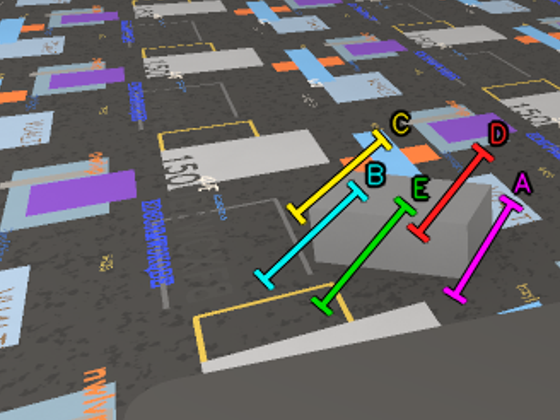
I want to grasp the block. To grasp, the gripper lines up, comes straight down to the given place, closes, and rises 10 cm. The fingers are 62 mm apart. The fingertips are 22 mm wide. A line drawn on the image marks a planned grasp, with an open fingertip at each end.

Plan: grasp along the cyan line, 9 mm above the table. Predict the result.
It's held firmly, and lifts cleanly.
